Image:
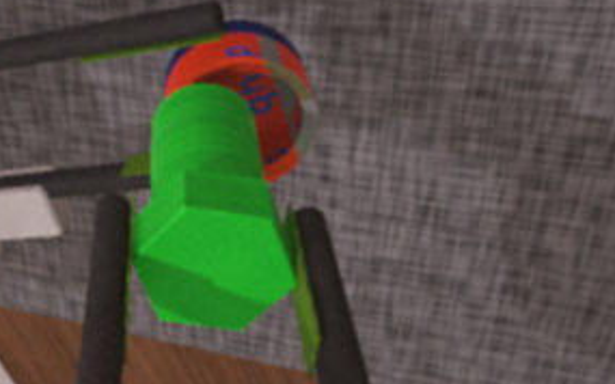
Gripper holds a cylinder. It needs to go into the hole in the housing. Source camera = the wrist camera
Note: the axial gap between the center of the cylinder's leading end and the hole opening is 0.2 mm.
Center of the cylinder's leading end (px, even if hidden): (202, 124)
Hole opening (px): (241, 125)
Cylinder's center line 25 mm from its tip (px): (207, 182)
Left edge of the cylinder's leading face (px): (160, 129)
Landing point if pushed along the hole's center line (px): (202, 123)

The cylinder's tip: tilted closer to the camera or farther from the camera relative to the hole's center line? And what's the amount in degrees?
0°

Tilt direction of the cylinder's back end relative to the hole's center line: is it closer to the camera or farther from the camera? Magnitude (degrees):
0°

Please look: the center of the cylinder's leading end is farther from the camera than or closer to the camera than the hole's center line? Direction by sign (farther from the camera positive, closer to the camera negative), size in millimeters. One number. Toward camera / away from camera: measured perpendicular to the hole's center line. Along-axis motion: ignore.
-1.9

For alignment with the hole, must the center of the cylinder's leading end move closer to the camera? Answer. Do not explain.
No

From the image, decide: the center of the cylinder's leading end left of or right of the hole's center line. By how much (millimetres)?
9.1 mm left

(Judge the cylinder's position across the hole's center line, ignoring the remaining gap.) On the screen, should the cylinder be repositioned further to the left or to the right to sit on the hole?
It should be repositioned further to the right.
